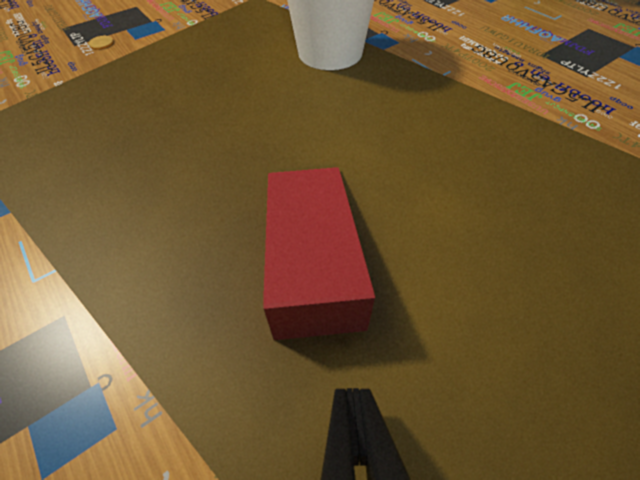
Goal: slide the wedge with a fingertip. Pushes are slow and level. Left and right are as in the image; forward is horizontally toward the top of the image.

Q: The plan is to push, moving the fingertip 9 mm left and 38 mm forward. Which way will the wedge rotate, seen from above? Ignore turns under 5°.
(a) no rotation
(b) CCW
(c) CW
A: a

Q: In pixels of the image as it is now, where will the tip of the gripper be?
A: [328, 304]
